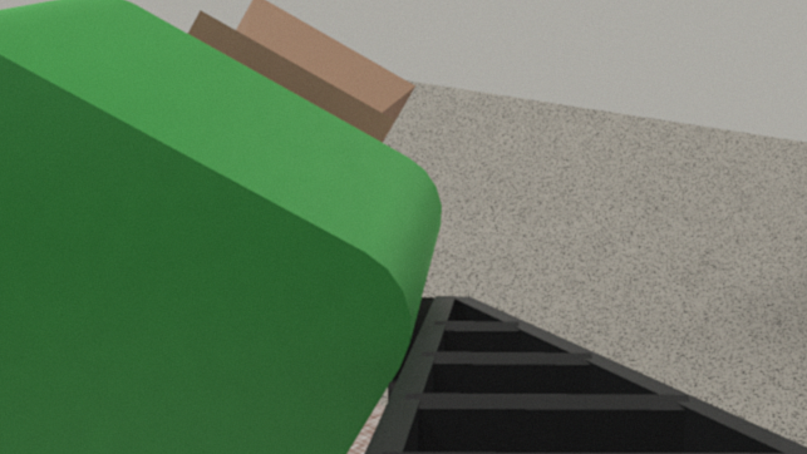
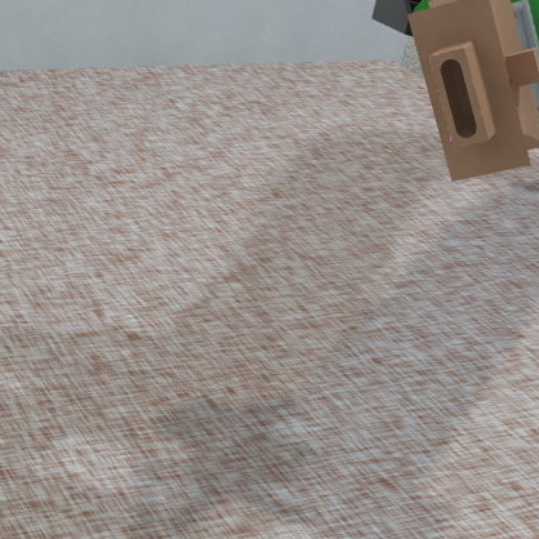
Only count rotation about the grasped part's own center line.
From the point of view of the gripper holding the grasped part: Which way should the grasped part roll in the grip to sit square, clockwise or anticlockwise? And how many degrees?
Anticlockwise, 29°
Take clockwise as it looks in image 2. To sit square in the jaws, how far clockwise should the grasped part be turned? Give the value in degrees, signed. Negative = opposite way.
29
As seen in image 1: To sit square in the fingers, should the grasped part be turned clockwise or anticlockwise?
Anticlockwise
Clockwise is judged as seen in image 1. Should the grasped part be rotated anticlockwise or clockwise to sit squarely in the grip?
Anticlockwise
